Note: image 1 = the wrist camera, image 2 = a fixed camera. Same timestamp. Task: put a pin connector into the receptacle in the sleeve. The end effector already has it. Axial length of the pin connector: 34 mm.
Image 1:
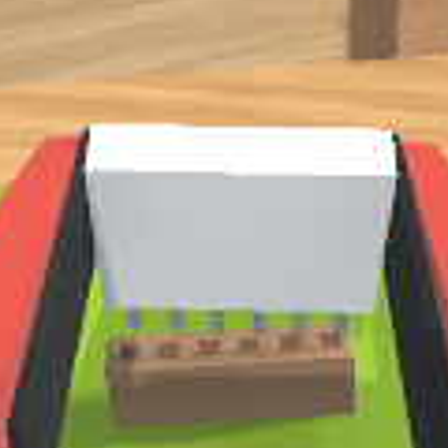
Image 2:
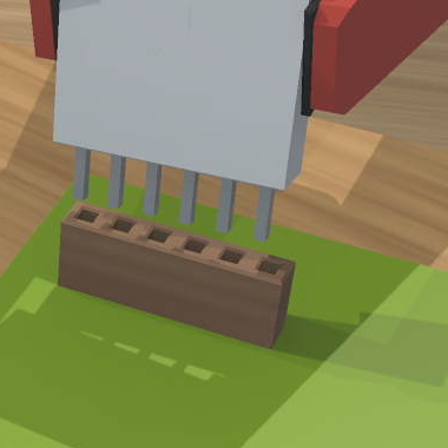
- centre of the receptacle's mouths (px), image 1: [228, 344]
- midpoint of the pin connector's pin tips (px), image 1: [237, 326]
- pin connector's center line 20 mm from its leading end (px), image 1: [239, 229]
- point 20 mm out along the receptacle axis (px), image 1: [214, 226]
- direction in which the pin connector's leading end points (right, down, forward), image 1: [0.00, 0.74, 0.67]
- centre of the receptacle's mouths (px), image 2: [176, 239]
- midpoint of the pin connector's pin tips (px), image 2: [168, 217]
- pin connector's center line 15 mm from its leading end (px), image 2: [178, 108]
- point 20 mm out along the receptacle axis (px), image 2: [191, 109]
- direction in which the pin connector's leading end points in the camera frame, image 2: [0.01, 0.84, 0.55]
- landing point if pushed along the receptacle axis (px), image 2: [166, 236]
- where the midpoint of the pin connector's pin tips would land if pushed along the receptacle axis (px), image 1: [239, 343]

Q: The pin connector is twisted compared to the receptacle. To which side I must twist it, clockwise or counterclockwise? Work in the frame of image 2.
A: Counterclockwise

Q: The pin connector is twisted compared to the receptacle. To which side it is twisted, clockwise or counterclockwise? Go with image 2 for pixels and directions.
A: Clockwise

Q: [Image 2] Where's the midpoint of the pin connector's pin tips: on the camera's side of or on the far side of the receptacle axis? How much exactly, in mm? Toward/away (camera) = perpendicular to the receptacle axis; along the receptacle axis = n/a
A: 0.4 mm to the far side

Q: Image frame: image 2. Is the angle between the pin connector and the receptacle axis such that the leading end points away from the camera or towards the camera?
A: towards

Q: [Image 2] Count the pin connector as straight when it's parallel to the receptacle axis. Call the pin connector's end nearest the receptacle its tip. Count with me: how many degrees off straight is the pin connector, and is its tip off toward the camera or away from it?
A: 12 degrees, toward the camera.
